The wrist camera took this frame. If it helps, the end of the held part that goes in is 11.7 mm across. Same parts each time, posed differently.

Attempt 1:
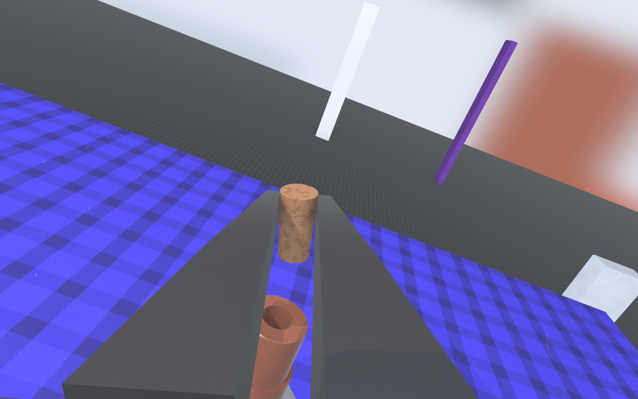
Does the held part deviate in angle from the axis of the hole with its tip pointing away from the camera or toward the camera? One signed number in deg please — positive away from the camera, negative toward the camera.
3

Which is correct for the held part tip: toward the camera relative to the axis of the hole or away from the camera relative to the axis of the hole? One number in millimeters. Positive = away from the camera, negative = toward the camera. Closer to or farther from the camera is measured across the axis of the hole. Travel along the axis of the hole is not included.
-2.2

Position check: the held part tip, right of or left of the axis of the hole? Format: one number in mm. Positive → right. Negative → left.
-3.2
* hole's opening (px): (277, 317)
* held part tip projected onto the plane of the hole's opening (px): (268, 317)
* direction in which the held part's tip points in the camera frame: [-0.10, 0.89, 0.43]

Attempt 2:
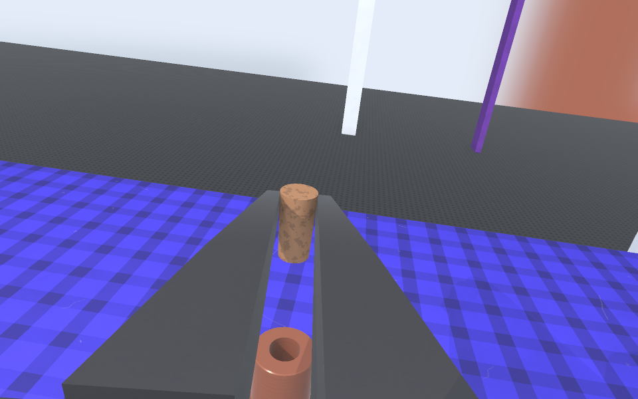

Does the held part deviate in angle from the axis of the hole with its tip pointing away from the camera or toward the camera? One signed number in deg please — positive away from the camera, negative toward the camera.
0

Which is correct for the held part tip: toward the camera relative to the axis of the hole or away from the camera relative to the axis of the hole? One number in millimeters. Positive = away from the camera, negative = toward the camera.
0.0

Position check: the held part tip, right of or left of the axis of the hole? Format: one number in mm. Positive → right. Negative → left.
0.0
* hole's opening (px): (284, 349)
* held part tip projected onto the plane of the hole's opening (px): (284, 349)
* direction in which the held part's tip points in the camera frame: [-0.10, 0.89, 0.43]

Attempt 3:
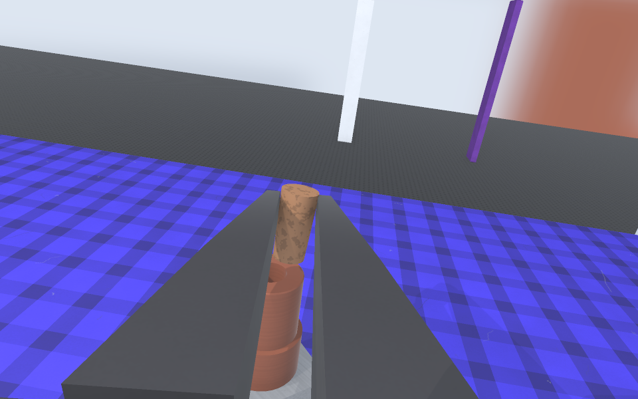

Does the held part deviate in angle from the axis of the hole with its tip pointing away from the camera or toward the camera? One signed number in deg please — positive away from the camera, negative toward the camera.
-5

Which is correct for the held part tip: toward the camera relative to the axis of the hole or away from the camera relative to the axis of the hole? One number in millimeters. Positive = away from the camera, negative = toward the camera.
-4.0

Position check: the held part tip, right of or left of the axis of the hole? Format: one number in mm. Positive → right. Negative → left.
6.0
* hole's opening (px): (269, 272)
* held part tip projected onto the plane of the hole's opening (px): (286, 280)
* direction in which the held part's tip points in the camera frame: [-0.18, 0.93, 0.32]

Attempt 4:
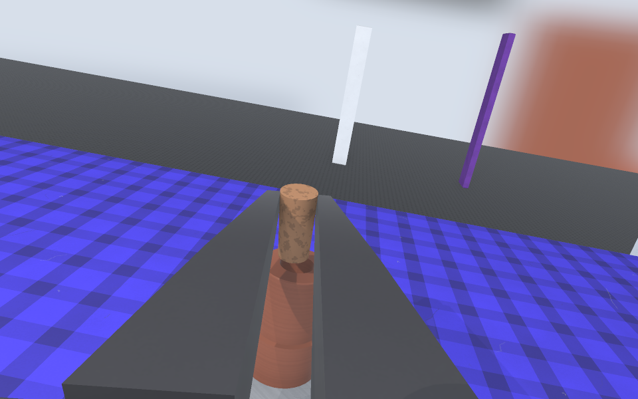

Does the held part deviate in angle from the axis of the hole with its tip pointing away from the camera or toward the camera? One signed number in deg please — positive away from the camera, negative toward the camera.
5

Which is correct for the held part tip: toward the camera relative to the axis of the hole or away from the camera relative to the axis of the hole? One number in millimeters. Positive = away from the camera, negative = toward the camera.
-1.1

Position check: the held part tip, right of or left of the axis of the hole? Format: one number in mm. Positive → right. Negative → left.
-1.8
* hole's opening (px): (297, 263)
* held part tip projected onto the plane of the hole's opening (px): (291, 264)
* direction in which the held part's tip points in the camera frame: [-0.10, 0.89, 0.43]

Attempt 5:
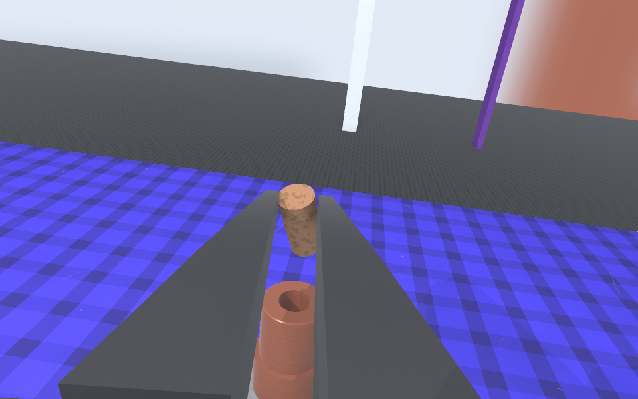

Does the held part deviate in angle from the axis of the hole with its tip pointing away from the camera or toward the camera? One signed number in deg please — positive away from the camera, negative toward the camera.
18

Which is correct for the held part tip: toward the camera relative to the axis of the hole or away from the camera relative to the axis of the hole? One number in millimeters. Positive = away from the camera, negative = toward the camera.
3.3

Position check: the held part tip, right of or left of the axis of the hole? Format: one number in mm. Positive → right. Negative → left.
1.9
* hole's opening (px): (294, 300)
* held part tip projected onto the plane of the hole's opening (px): (300, 295)
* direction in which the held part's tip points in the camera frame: [0.11, 0.72, 0.69]

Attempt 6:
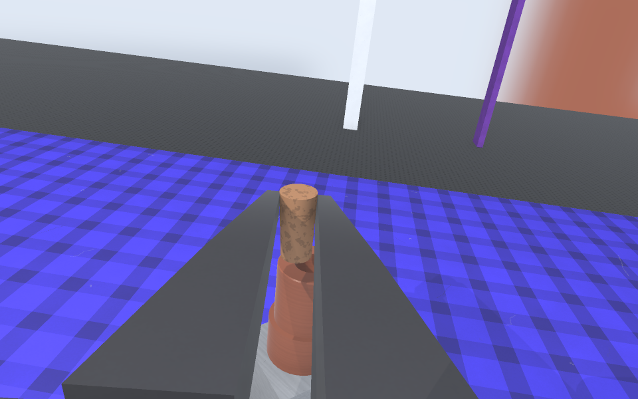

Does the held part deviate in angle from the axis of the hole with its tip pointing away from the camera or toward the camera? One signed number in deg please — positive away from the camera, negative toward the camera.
0

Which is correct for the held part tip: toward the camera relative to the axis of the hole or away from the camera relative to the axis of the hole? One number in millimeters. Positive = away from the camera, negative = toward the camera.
-8.5

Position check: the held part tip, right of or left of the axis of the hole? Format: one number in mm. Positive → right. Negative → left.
-5.7
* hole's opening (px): (310, 263)
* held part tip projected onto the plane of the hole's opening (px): (294, 275)
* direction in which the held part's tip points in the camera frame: [-0.06, 0.90, 0.44]

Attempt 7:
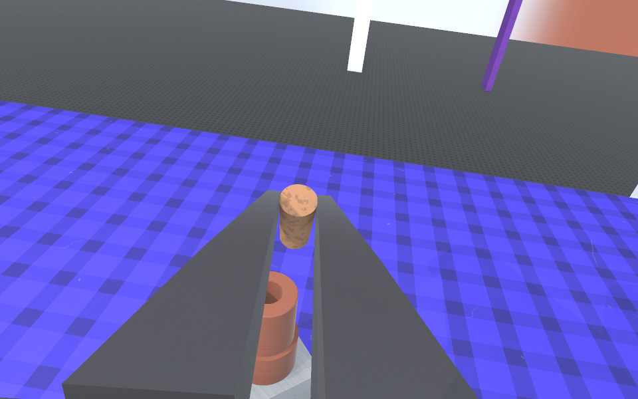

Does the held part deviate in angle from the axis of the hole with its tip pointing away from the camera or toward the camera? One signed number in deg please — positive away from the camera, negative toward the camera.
22

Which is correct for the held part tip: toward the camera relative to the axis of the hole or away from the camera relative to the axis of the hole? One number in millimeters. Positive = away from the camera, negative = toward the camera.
0.4

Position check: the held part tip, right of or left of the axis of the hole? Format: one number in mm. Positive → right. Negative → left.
8.8
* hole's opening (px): (267, 292)
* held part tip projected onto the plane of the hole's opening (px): (289, 292)
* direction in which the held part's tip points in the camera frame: [-0.11, 0.55, 0.83]

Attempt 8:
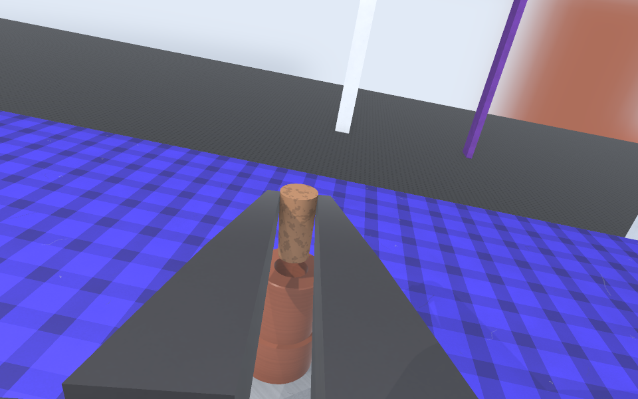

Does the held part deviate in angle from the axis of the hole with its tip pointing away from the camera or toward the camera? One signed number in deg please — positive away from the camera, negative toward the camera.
0

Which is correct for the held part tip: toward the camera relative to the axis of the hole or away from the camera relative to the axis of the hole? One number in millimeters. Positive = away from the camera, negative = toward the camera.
-1.9
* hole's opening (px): (291, 266)
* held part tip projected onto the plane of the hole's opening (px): (290, 269)
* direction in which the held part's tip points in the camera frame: [-0.10, 0.89, 0.43]
